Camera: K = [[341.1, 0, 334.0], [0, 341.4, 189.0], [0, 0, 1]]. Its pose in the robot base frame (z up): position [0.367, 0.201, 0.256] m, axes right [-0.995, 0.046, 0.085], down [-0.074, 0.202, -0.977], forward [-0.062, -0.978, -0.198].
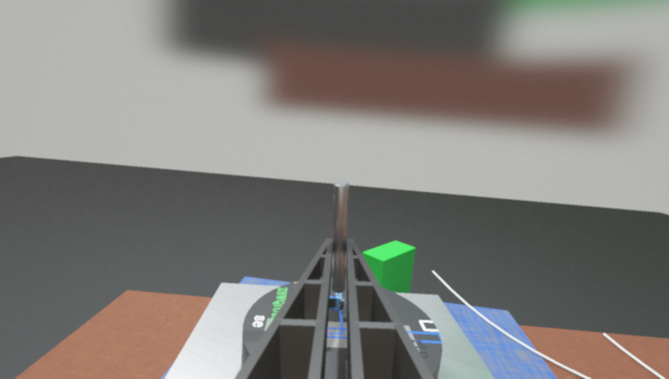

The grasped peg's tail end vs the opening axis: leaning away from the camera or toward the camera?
Toward

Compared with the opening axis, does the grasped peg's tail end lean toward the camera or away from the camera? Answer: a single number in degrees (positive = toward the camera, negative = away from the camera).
+4

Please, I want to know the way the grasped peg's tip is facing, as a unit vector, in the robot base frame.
[-0.07, -0.06, -1.00]

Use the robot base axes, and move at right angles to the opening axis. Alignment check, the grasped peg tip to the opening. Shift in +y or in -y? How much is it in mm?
-y, 0.8 mm

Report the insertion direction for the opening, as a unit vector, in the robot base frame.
[0.00, 0.00, -1.00]

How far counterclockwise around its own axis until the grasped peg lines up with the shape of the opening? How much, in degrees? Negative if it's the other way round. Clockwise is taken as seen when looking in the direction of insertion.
+4

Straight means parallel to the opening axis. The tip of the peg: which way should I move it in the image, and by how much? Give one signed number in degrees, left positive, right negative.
3°

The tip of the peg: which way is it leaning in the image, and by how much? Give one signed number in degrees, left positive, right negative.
-3°

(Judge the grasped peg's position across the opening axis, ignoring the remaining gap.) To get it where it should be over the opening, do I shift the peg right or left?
left

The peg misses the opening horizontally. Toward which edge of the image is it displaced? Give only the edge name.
right
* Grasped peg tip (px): (338, 287)
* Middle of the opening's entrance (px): (335, 303)
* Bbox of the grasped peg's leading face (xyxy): [333, 283, 343, 292]
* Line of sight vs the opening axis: 60°
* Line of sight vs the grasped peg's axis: 59°
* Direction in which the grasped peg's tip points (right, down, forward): [-0.02, 0.97, 0.26]
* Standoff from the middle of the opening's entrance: 10.4 mm
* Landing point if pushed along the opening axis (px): (336, 304)
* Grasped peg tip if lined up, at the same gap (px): (337, 287)
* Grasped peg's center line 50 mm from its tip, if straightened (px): (346, 201)
